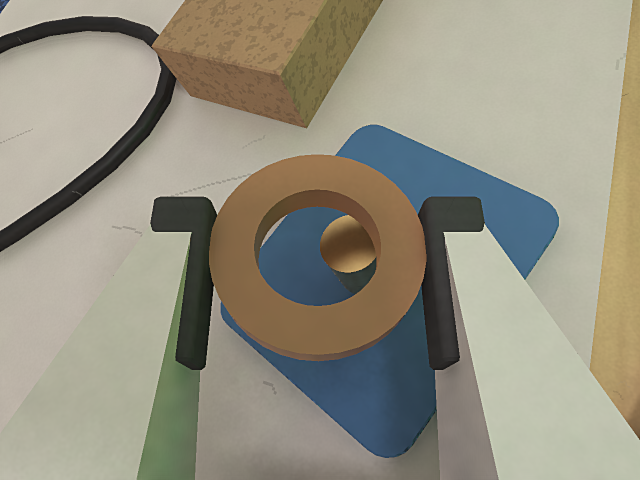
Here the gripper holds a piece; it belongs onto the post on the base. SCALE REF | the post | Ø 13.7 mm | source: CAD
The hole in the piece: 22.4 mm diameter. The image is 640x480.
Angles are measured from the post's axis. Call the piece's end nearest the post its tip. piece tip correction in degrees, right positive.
16.8
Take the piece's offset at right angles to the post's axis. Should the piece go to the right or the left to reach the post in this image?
The right
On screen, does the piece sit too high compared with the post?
No
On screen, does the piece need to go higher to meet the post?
Yes
